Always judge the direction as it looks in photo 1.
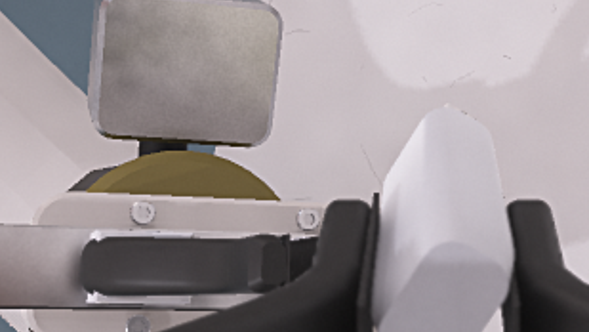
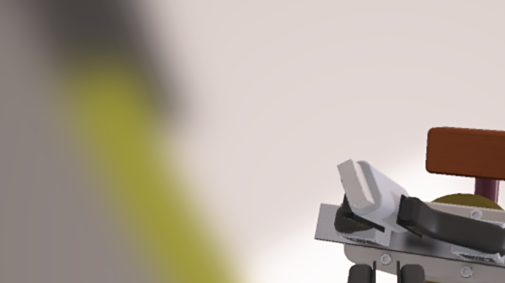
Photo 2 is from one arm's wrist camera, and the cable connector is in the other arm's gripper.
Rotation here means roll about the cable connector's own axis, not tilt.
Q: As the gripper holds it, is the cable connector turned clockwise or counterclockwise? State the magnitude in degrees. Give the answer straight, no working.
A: clockwise, 32°
